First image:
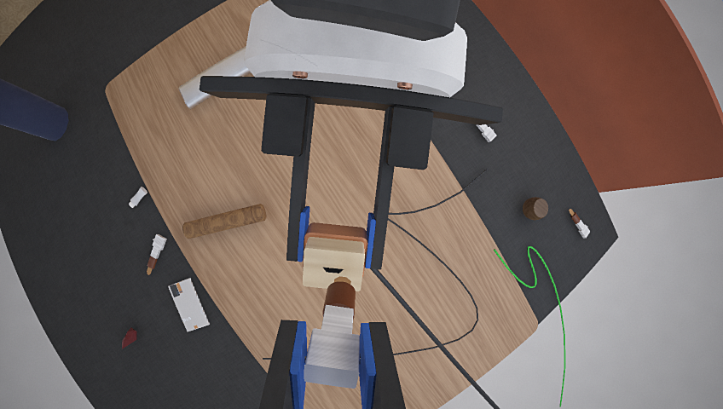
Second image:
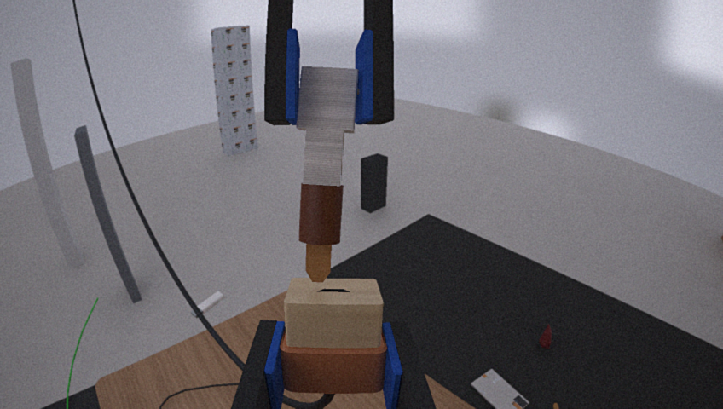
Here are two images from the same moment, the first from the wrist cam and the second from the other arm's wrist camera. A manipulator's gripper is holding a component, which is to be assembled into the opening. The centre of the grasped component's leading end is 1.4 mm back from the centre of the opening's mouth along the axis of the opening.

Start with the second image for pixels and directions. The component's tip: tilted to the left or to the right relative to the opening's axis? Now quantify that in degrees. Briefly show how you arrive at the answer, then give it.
Tip at [317, 282]
30 mm back along its center line: [324, 152]
If it were straight, that would be at [319, 152]
The difference has a component of 5.1 px to the right
At about 4.52 px/mm, that's 5.1 / 4.52 = 1.1 mm
Its rear end leans asin(1.1 / 30) = 2° that way, so its tip points to the left
Final answer: left, 2°
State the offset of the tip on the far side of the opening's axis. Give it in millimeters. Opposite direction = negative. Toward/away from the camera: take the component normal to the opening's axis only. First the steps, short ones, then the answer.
The second image: tip at [317, 282], opening at [333, 290]
The first image: tip at [343, 277], opening at [332, 270]
Let g be the gap along the axis, d the offset away from the second image's camera, and s the offset to the right in the second image
s ≈ -3.8 mm
In the second image it looks 1.9 mm out along the axis: 0.92 g + 0.39 d + 0.01 s = 1.9
In the first image it looks 2.0 mm out along the axis: 0.45 g + 0.89 d + 0.04 s = 2.0
Solving: g = 1.4 mm, d = 1.7 mm
Final answer: 1.7
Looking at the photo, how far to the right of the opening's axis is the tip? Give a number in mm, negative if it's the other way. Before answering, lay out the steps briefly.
Tip at [317, 282], opening at [333, 290]
Gap along the axis ≈ 1.4 mm
Pushed straight in, it lands at [317, 287]
Its miss has a component of 16.1 px to the left
Scale that way ≈ 4.27 px/mm
Offset = 16.1 / 4.27 = 3.8 mm
Final answer: -3.8
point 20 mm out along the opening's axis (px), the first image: [329, 299]
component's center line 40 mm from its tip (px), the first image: [333, 352]
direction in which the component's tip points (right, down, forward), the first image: [0.01, -0.29, 0.96]
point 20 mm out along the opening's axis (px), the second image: [335, 205]
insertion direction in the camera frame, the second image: [-0.03, 0.99, 0.15]
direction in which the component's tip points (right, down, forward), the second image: [-0.07, 0.99, 0.11]
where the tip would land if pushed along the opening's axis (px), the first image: [343, 275]
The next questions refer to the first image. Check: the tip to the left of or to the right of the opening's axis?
right
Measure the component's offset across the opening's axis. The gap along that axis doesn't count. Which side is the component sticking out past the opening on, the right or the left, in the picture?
right
